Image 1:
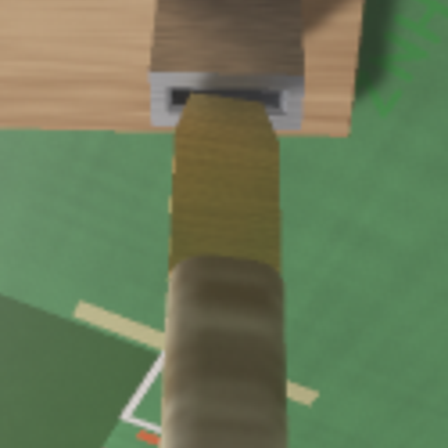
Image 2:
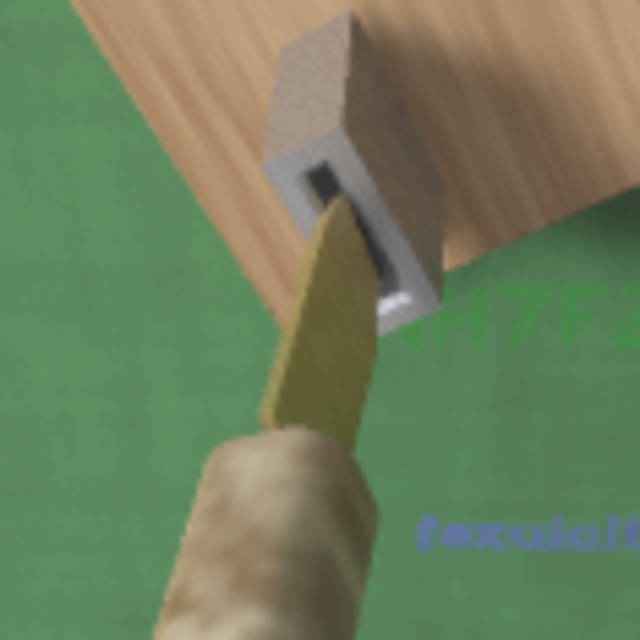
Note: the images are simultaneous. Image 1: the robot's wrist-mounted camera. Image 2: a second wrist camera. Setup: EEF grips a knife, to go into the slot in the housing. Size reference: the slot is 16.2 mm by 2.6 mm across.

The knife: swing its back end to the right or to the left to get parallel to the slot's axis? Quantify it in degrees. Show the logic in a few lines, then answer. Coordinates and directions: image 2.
Tip at (359, 238)
50 mm back along its center line: (264, 605)
If it were straight, that would be at (333, 579)
The difference has a component of 67.3 px to the left
At about 12.2 px/mm, that's 67.3 / 12.2 = 5.5 mm
Its back end leans asin(5.5 / 50) = 6° that way, so its tip points to the right
Answer: 6 degrees right
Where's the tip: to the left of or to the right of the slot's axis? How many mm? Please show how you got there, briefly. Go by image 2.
Tip at (359, 238), slot at (354, 239)
Gap along the axis ≈ 0.3 mm
Pushed straight in, it lands at (359, 237)
Its miss has a component of 4.3 px to the right
Scale that way ≈ 9.95 px/mm
Offset = 4.3 / 9.95 = 0.4 mm
Answer: 0.4 mm right
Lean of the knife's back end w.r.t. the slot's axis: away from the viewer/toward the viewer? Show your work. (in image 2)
If it were straight, the knife would be seen about 32° from end-on
It's seen about 36° from end-on
Its back end leans 36 - 32 = 4° away from the viewer, so its tip points toward the viewer
Answer: away
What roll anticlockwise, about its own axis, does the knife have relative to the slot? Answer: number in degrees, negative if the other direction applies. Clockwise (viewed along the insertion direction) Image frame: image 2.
-8
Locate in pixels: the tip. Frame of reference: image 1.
(226, 99)
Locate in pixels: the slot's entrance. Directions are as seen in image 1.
(226, 101)
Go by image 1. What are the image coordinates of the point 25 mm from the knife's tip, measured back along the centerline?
(225, 225)
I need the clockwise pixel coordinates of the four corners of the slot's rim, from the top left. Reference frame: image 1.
(171, 92), (282, 94), (281, 110), (172, 108)
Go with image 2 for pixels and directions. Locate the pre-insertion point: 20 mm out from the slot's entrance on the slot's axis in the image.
(345, 358)
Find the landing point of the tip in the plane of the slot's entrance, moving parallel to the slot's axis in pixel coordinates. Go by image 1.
(226, 98)
